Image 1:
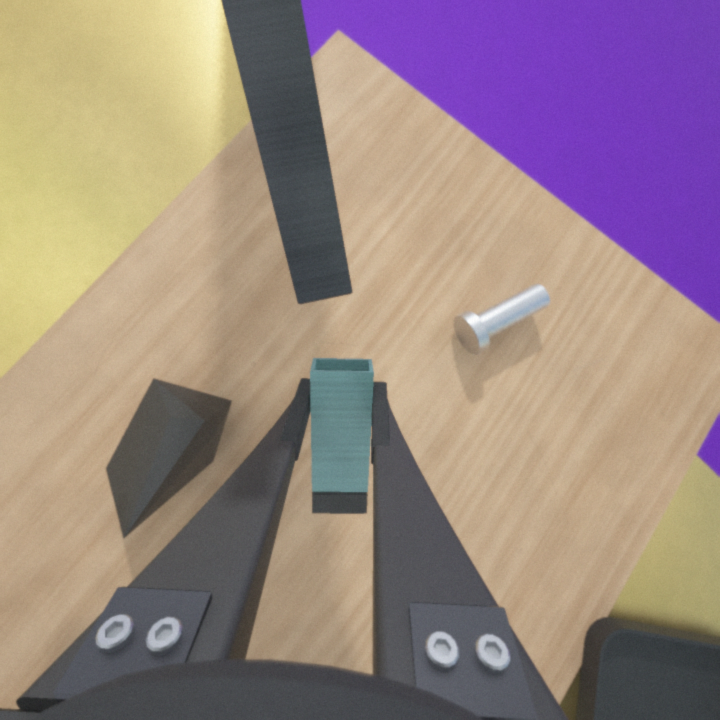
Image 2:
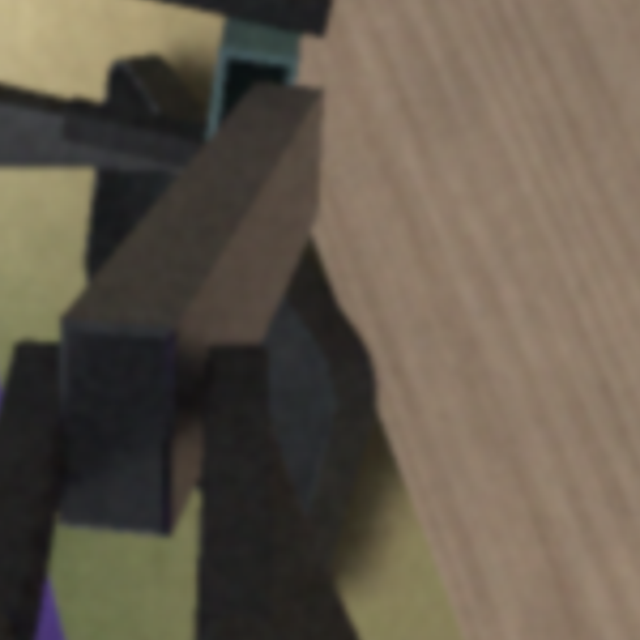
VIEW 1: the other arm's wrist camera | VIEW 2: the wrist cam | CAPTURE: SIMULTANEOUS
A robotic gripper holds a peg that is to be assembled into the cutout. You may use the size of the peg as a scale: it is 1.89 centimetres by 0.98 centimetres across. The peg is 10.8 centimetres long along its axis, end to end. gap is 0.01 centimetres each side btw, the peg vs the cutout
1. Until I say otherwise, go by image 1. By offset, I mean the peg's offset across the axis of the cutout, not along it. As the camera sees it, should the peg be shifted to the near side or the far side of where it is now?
the near side
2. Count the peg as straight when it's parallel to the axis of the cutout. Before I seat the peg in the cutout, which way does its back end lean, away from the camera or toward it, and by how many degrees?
Toward the camera, by 7.4 degrees.
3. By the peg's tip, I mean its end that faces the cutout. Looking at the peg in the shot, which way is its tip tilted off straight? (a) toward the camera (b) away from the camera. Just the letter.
b
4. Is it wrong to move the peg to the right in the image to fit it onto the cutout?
No
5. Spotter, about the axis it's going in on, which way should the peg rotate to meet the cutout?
Clockwise
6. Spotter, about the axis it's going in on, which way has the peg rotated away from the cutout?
Counterclockwise
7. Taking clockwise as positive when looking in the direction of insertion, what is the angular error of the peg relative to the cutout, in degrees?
-6.7°
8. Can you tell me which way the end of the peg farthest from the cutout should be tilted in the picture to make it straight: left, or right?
Right
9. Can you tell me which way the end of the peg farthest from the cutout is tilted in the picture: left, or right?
Left
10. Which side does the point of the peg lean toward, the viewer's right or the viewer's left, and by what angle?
The viewer's right, 11.4°
